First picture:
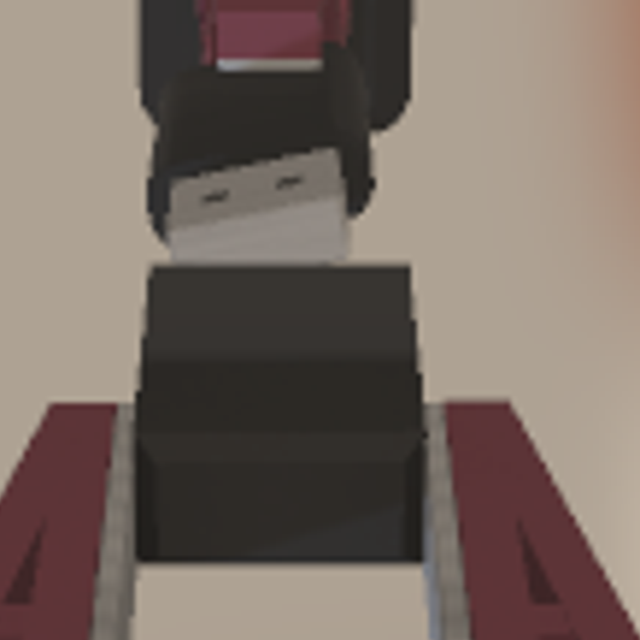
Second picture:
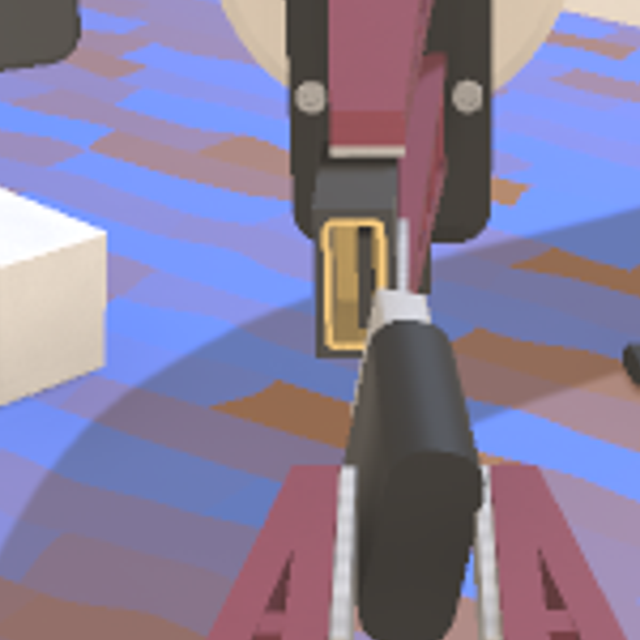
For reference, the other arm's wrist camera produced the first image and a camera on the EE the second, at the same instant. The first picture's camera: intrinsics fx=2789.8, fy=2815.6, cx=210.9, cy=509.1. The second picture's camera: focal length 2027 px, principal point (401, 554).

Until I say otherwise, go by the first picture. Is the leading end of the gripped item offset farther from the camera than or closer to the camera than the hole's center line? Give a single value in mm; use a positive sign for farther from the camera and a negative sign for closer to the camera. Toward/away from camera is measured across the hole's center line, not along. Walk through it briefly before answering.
The first picture: tip at (258, 246), hole at (279, 322)
The second picture: tip at (388, 353), hole at (355, 285)
Let g be the gap along the axis, d the offset away from the first picture's camera, and s the offset to the right in the first picture
s ≈ -1.4 mm
In the first picture it looks 5.1 mm out along the axis: 0.41 g - 0.91 d - 0.01 s = 5.1
In the second picture it looks 3.5 mm across the axis (right is positive): 0.99 d + 0.12 s = 3.5
Solving: g = 20.6 mm, d = 3.7 mm
Answer: +3.7
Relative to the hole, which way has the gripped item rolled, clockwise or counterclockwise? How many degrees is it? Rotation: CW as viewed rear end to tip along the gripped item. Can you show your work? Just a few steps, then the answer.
Across its tip, its midline runs from (172, 264) to (345, 228)
Matched to the hole, that would run from (170, 246) to (346, 245)
So it's rolled about 12° clockwise
Answer: clockwise, 12 degrees
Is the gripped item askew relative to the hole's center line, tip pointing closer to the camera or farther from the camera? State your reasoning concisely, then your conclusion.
Tip at (258, 246)
30 mm back along its center line: (261, 124)
If it were straight, that would be at (260, 94)
The difference has a component of 30.5 px farther from the camera
At about 12.36 px/mm, that's 30.5 / 12.36 = 2.5 mm
Its rear end leans asin(2.5 / 30) = 5° that way, so its tip points closer to the camera
Answer: closer
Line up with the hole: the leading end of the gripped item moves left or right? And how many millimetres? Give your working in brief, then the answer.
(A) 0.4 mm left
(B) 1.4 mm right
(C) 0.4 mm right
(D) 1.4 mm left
Tip at (258, 246), hole at (279, 322)
Gap along the axis ≈ 20.6 mm
Pushed straight in, it lands at (256, 377)
Its miss has a component of 22.4 px left
Scale that way ≈ 16.39 px/mm
Offset = 22.4 / 16.39 = 1.4 mm
Answer: B
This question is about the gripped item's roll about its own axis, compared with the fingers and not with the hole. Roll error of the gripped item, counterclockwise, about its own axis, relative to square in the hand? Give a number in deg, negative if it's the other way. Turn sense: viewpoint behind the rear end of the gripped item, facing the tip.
-12
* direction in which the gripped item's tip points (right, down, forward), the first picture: [-0.02, 0.40, -0.92]
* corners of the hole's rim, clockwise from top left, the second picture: (328, 226), (378, 225), (380, 343), (332, 344)
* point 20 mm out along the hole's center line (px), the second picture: (347, 365)
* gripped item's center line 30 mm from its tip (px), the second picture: (413, 505)
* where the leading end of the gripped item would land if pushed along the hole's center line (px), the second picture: (391, 272)
